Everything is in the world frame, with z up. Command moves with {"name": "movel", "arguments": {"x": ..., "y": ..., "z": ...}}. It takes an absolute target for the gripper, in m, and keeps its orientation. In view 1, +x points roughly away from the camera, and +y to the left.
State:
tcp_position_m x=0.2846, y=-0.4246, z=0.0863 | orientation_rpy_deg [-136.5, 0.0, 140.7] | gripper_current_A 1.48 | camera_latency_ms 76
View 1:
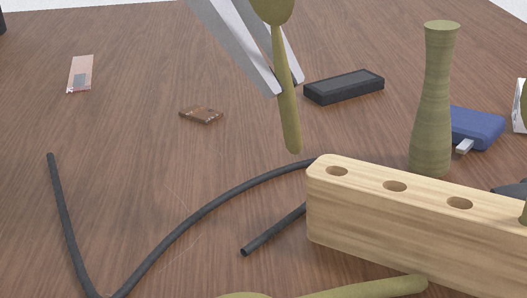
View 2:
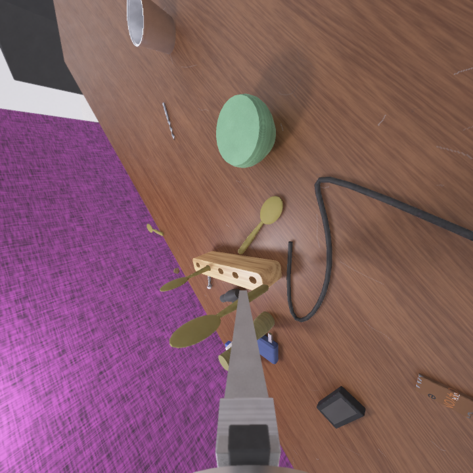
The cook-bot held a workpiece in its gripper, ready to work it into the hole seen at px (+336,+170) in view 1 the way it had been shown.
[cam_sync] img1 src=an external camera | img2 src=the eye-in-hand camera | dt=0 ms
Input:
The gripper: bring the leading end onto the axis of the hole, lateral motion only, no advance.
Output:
{"name": "movel", "arguments": {"x": 0.2728, "y": -0.4468, "z": 0.0863}}
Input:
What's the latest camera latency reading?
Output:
76 ms
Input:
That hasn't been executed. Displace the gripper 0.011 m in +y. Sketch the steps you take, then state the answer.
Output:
Now at x=0.2846, y=-0.4246, z=0.0863
Move by x=0.0000, y=0.0110, z=0.0000
x: 0.2846 + 0.0000 = 0.2846
y: -0.4246 + 0.0110 = -0.4136
z: 0.0863 + 0.0000 = 0.0863
Answer: {"name": "movel", "arguments": {"x": 0.2846, "y": -0.4136, "z": 0.0863}}
